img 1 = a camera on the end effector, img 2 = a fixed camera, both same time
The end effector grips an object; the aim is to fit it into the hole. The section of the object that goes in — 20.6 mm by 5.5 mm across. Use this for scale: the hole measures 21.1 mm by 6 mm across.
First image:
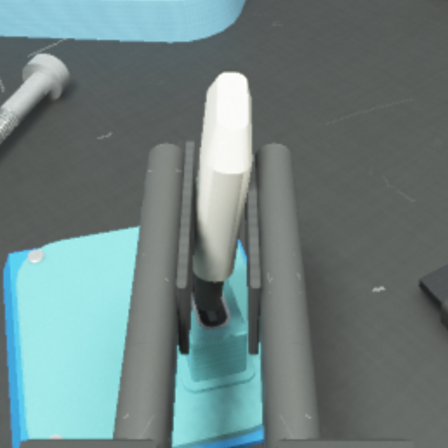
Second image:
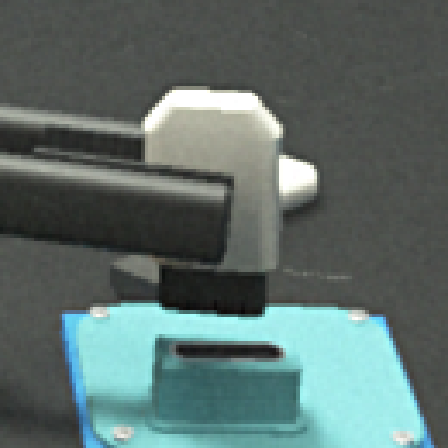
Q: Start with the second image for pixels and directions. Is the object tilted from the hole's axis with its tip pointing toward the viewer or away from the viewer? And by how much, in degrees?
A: away, 6 degrees
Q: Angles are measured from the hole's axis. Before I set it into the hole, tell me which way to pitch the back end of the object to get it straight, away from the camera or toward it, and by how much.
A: Away from the camera by 6°
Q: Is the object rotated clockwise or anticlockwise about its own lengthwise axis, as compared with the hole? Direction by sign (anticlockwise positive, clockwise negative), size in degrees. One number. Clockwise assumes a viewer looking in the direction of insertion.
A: -15
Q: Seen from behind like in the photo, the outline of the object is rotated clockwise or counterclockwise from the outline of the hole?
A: clockwise
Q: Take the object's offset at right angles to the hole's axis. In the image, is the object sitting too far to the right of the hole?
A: No
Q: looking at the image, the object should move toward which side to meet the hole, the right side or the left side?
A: the right side
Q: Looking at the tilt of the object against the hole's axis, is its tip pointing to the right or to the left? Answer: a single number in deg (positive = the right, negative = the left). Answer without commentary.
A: 4
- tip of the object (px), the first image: (208, 271)
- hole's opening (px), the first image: (204, 290)
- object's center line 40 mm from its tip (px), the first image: (228, 129)
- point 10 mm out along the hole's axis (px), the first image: (204, 257)
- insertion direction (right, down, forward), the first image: [0.00, 0.83, 0.56]
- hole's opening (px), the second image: (228, 351)
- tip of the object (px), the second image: (212, 308)
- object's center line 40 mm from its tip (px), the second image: (212, 132)
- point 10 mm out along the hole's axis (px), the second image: (232, 307)
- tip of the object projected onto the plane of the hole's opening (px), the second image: (208, 350)
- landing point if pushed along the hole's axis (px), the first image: (208, 303)
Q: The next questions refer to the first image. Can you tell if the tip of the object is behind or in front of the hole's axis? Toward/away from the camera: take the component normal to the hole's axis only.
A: in front
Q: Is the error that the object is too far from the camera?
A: No
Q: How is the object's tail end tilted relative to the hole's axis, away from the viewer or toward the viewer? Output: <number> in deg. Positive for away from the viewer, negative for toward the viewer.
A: -4
